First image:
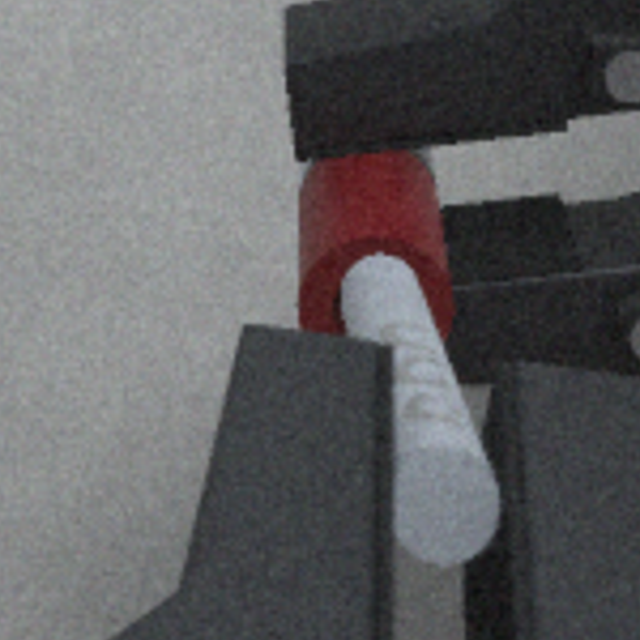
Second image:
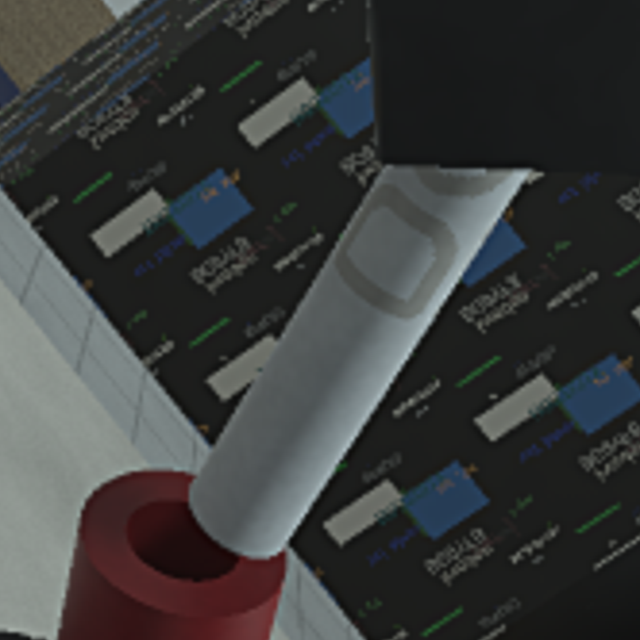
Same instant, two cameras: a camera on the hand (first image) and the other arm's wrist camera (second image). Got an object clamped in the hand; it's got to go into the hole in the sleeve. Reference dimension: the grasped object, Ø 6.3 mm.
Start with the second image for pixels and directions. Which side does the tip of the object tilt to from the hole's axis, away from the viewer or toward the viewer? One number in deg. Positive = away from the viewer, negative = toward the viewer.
1
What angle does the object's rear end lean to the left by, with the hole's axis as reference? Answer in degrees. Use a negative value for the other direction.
-15
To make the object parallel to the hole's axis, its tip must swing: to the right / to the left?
right
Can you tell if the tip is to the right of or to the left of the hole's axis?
right
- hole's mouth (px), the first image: [375, 309]
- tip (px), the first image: [380, 296]
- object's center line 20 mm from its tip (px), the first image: [404, 374]
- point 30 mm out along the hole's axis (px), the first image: [392, 553]
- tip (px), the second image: [237, 514]
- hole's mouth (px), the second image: [183, 539]
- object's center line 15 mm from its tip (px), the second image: [354, 328]
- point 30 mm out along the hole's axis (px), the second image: [280, 97]
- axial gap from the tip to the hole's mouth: 2.9 mm
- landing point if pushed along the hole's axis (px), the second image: [228, 552]
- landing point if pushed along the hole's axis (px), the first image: [378, 277]
